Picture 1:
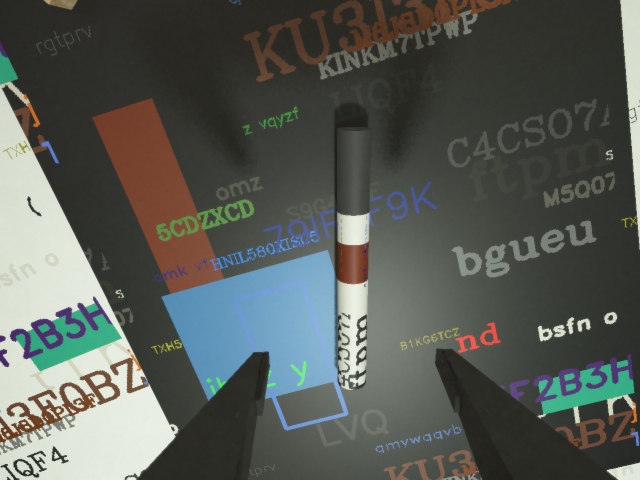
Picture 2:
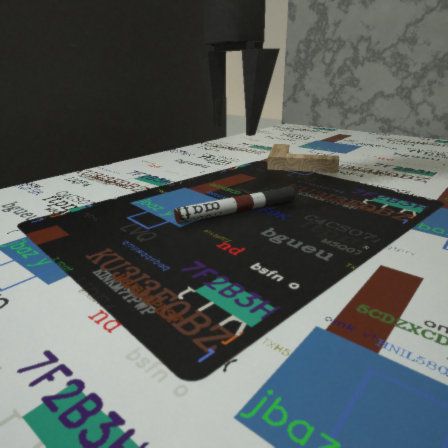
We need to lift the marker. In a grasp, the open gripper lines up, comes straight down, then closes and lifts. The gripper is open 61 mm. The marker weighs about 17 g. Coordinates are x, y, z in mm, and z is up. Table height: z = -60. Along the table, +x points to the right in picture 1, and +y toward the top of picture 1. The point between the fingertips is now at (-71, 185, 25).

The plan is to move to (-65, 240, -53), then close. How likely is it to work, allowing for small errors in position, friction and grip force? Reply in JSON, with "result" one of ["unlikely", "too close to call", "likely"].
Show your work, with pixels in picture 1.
Open fingertips: (294, 167) and (420, 165)
Their height above the table: 7 mm
Way in: clear.
The fingers overlap it by 10 mm from their tips.
Width at the pads: 15 mm
Once gripped, the pads press on it head-on.
Weight: about 17 g
Center of mass: (352, 266), 52 mm horizontally from the middle of where it's gripped
The pads can hold that.
Answer: {"result": "likely"}
